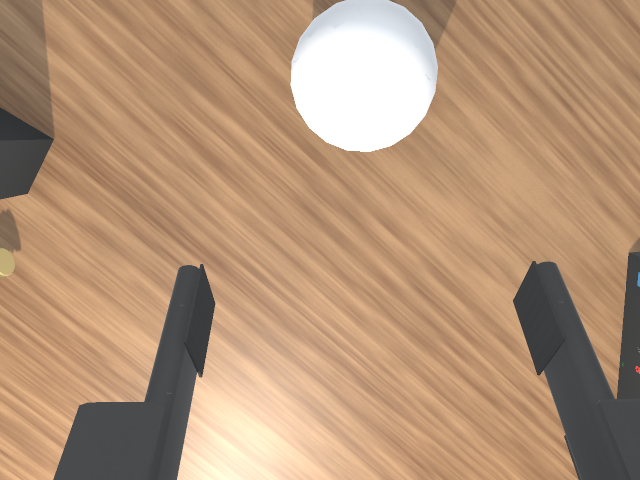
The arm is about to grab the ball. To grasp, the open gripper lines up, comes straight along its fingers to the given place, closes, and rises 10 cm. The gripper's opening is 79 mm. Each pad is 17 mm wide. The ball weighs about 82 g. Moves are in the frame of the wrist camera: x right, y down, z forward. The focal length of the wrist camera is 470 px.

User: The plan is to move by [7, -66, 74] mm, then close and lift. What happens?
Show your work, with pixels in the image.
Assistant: Open fingertips: [269, 106] and [462, 104]
Their height above the table: 50 mm
Way in: clear.
The fingers overlap it by 10 mm from their tips.
They meet a corner or a slope.
That's too steep for friction to hold.
Answer: It slips out of the fingers as they lift.

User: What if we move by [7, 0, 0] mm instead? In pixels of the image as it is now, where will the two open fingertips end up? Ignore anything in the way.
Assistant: [235, 284] and [547, 281]
